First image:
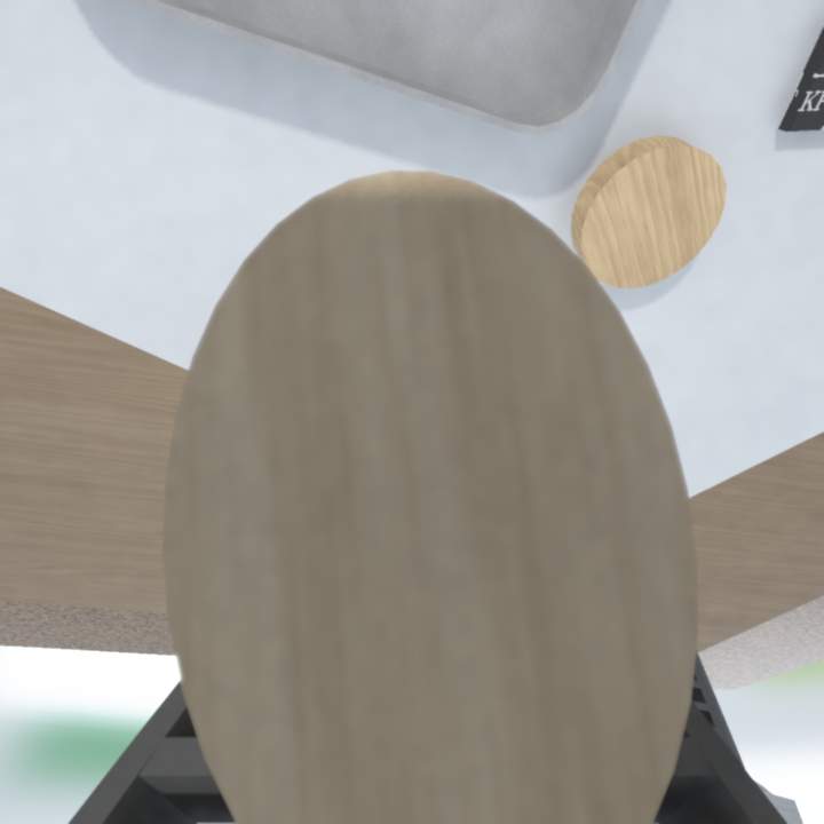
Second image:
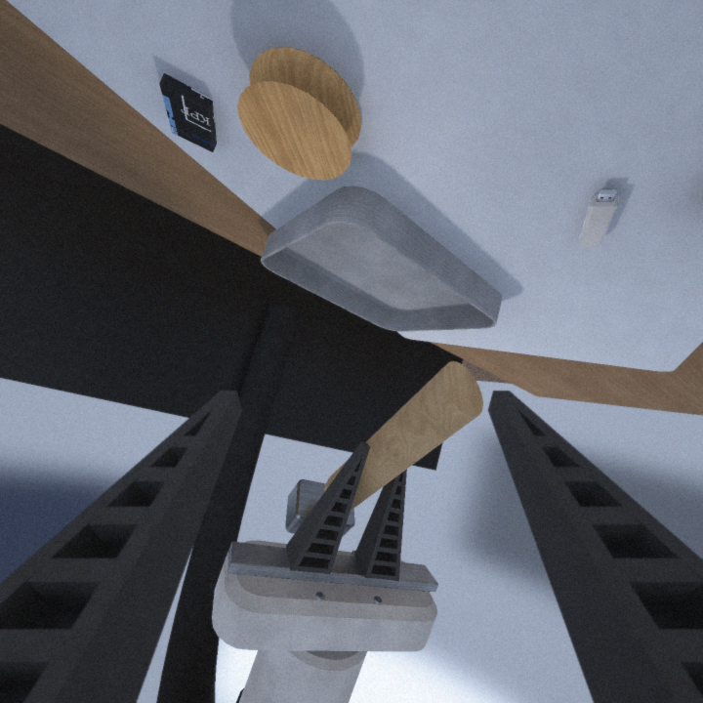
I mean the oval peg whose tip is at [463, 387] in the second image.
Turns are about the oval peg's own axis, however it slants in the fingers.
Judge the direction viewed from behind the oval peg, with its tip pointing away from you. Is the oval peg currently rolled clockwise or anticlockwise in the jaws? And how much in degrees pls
6.2° anticlockwise

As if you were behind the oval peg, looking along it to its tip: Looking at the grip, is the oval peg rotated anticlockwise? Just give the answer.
Yes

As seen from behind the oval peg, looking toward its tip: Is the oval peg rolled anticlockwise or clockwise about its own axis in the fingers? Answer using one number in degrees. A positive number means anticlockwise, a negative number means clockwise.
6.2

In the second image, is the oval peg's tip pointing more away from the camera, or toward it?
Toward

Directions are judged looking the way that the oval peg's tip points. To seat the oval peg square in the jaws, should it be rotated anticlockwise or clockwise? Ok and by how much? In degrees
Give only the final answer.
6.2° clockwise
